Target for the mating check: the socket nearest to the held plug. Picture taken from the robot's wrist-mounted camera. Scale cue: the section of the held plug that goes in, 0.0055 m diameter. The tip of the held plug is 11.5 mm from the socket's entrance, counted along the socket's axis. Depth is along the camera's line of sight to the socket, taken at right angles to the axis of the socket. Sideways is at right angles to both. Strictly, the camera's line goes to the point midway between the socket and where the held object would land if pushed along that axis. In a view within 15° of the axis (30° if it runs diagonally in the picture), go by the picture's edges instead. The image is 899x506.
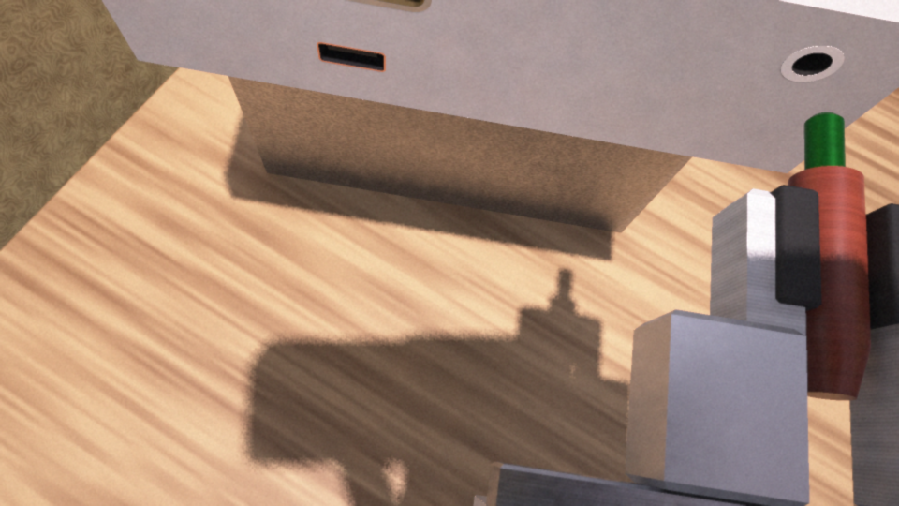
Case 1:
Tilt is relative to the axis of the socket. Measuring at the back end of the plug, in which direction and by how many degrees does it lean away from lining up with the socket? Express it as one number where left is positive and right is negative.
+3.2°
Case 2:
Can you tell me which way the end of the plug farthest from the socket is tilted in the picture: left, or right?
Left
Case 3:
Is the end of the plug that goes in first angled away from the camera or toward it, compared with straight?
toward
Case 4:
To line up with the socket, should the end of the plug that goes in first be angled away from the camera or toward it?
away
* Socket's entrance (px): (811, 64)
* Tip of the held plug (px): (823, 118)
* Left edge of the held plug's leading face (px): (809, 120)
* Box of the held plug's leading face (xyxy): [810, 112, 838, 124]
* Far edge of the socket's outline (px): (812, 74)
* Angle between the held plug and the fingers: 1.1°
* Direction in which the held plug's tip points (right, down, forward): [0.16, -0.94, 0.29]
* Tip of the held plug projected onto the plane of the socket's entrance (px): (818, 60)
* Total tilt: 4.1°
